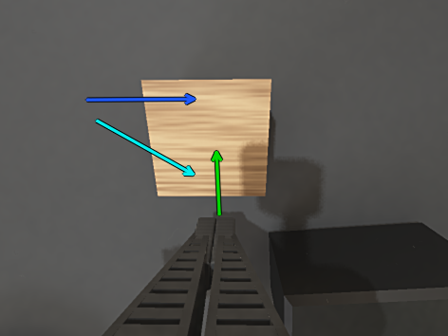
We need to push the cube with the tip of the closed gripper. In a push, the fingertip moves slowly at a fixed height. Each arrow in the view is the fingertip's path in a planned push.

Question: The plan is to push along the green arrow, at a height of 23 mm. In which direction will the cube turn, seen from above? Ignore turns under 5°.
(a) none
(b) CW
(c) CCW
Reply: a
